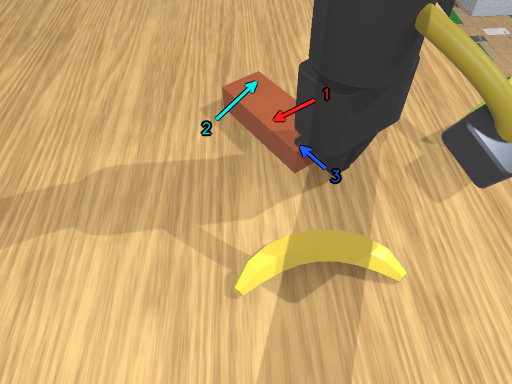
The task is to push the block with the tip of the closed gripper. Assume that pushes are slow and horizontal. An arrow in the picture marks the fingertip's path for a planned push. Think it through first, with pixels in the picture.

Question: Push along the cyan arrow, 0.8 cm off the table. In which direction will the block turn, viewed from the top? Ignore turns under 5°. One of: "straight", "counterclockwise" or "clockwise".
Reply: Center of mass: [275, 118]
Path: [217, 118] to [255, 83]
Looking along the push, its line passes 5.4 cm left of the center of mass.
Pushing on the left turns it clockwise.
Answer: clockwise
